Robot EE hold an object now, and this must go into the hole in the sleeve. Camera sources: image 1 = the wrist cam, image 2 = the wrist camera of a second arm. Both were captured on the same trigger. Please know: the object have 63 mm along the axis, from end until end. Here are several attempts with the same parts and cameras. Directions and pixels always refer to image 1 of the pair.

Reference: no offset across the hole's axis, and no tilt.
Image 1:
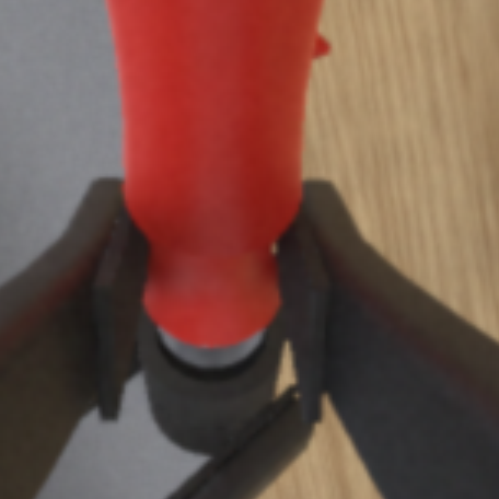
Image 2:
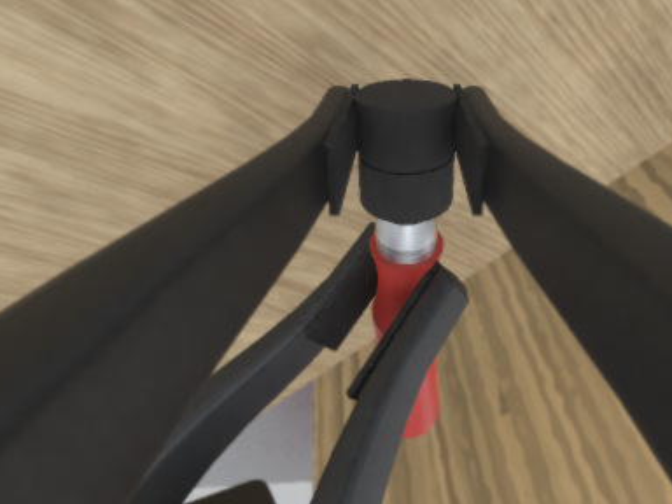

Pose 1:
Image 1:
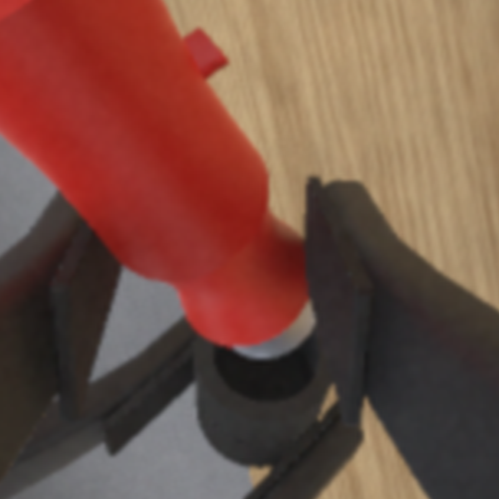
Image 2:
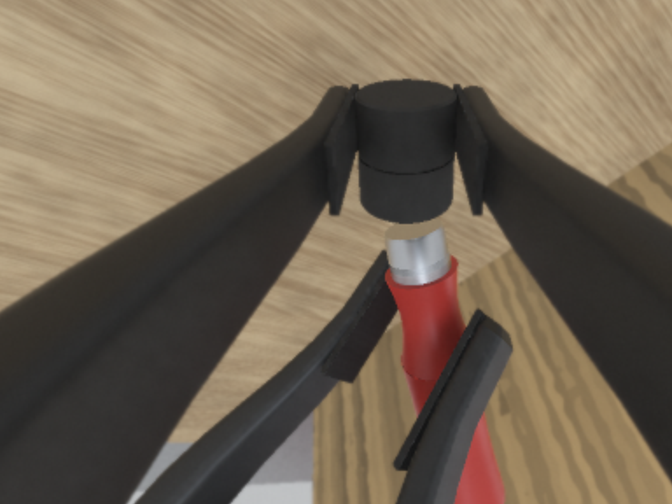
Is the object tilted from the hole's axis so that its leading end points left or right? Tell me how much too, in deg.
19° right
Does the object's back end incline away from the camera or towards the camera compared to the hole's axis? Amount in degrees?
9° towards
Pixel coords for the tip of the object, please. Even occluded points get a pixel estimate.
(267, 307)
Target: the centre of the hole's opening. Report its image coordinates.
(265, 349)
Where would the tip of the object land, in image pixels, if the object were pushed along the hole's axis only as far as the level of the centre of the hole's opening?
(263, 337)

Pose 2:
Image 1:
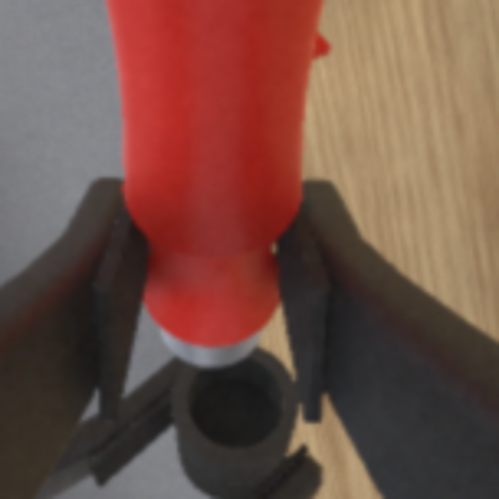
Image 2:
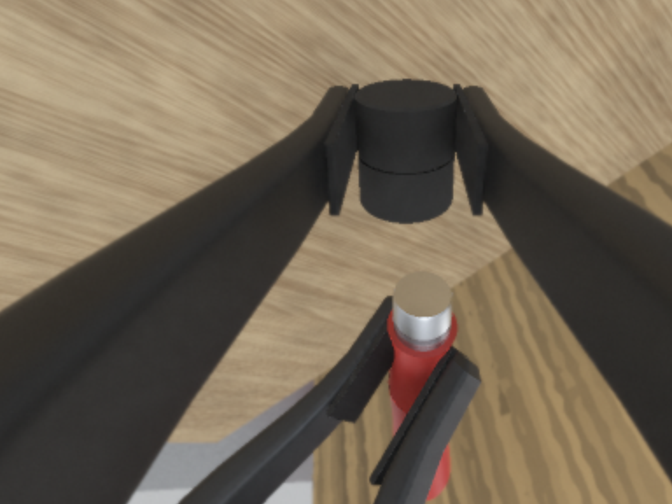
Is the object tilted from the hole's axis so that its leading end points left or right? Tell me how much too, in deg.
0°
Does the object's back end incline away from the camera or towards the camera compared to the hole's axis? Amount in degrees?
0°
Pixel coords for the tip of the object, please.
(211, 318)
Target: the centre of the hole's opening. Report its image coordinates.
(235, 400)
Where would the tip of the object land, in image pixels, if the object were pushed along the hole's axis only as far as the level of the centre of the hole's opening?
(211, 390)
